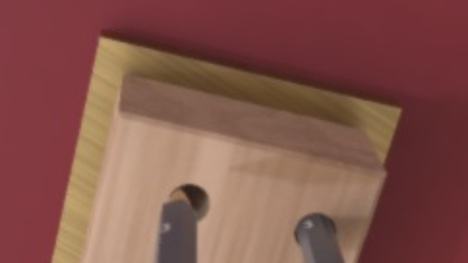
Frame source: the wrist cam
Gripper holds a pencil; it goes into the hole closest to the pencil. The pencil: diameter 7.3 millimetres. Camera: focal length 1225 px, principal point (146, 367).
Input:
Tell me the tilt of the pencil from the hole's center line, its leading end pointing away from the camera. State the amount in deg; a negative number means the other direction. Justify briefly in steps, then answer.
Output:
Leading end at (179, 189)
30 mm back along its center line: (176, 244)
If it were straight, that would be at (181, 248)
The difference has a component of 4.4 px toward the camera
At about 5.62 px/mm, that's 4.4 / 5.62 = 0.8 mm
Its rear end leans asin(0.8 / 30) = 2° that way, so its leading end points away from the camera
Answer: +2
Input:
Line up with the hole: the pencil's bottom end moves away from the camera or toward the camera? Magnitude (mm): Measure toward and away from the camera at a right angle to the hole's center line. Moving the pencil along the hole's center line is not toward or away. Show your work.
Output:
Leading end at (179, 189), hole at (189, 203)
Gap along the axis ≈ 12.4 mm
Pushed straight in, it lands at (178, 168)
Its miss has a component of 35.9 px toward the camera
Scale that way ≈ 4.82 px/mm
Offset = 35.9 / 4.82 = 7.4 mm
Answer: away, 7.4 mm
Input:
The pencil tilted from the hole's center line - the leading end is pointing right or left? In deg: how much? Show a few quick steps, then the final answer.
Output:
Leading end at (179, 189)
30 mm back along its center line: (176, 244)
If it were straight, that would be at (181, 248)
The difference has a component of 5.0 px left
At about 6.03 px/mm, that's 5.0 / 6.03 = 0.8 mm
Its rear end leans asin(0.8 / 30) = 2° that way, so its leading end points right
Answer: right, 2°
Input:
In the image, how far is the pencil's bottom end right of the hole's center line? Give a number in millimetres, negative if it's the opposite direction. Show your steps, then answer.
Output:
Leading end at (179, 189), hole at (189, 203)
Gap along the axis ≈ 12.4 mm
Pushed straight in, it lands at (178, 168)
Its miss has a component of 9.0 px left
Scale that way ≈ 5.05 px/mm
Offset = 9.0 / 5.05 = 1.8 mm
Answer: -1.8
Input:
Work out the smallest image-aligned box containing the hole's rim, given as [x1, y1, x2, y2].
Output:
[168, 183, 210, 223]
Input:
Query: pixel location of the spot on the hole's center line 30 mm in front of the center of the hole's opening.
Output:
(192, 261)
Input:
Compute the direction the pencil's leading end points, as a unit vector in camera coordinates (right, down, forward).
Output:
[0.04, -0.44, 0.90]
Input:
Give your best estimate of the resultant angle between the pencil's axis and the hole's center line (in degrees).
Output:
2°
